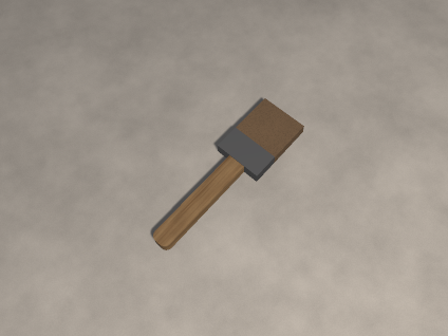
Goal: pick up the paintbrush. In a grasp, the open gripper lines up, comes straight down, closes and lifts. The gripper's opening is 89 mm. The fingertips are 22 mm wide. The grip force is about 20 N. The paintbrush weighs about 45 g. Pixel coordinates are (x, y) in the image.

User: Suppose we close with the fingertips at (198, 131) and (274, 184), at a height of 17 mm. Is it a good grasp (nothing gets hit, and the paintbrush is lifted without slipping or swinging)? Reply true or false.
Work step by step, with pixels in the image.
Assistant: Way in: clear.
Between the pads: nothing. They close 4 mm short of it.
Answer: false
